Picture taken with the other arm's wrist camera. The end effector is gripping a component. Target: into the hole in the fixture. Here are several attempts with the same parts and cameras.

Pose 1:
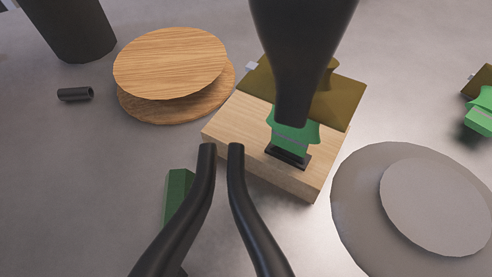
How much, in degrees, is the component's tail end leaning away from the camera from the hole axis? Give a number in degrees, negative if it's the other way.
0

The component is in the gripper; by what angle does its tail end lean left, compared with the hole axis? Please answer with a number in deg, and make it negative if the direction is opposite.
0

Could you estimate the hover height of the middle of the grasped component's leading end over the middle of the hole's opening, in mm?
7 mm

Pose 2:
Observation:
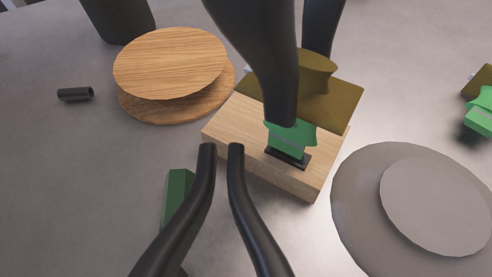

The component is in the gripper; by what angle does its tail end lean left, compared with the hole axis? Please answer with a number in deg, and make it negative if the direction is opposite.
-1

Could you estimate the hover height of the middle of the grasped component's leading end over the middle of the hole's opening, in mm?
6 mm

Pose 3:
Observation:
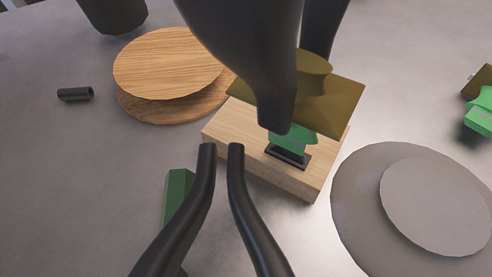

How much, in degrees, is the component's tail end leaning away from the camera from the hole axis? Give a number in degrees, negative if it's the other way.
-6

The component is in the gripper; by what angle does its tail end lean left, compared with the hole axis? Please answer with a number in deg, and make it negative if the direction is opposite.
2

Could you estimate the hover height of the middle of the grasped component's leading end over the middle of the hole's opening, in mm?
11 mm

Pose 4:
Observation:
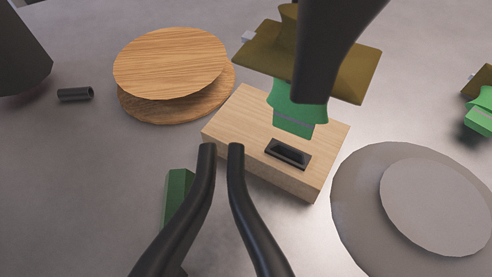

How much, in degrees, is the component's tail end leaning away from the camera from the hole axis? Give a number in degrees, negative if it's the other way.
-2

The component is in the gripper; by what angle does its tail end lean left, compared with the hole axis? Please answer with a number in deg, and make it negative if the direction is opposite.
1

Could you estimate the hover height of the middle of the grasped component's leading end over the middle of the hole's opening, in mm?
25 mm

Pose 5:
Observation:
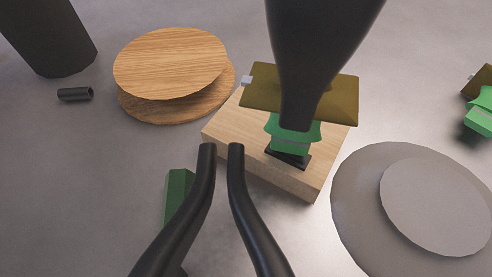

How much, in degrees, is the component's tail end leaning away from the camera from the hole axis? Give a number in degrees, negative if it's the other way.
0

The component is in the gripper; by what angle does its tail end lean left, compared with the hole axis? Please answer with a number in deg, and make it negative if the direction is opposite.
0

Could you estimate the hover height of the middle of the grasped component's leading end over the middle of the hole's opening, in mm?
4 mm

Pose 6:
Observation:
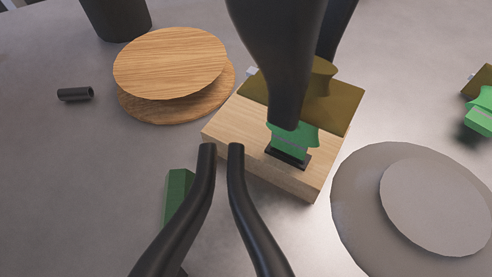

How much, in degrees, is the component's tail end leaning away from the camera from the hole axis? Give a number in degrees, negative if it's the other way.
0

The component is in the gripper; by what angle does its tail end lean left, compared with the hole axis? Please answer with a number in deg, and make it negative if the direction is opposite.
0

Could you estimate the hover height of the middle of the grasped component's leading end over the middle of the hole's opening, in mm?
4 mm

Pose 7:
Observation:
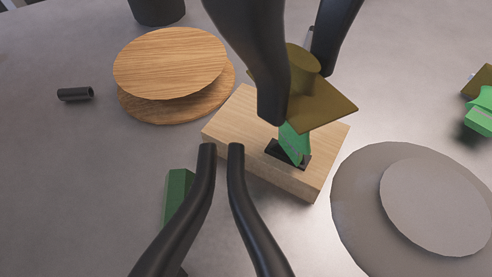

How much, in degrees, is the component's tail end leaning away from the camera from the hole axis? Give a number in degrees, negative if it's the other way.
5

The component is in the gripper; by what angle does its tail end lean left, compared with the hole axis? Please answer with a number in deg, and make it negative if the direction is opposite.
4

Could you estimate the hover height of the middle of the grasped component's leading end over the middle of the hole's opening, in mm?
2 mm

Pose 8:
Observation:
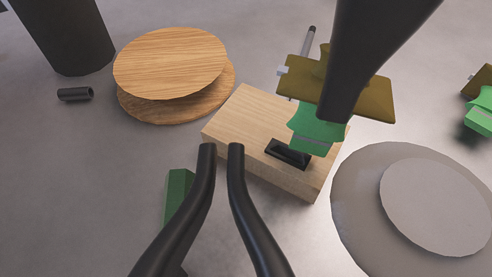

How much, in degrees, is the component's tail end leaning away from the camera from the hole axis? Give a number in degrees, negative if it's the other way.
5

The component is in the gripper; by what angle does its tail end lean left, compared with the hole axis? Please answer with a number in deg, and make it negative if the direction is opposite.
-5

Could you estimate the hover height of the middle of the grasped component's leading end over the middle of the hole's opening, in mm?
6 mm
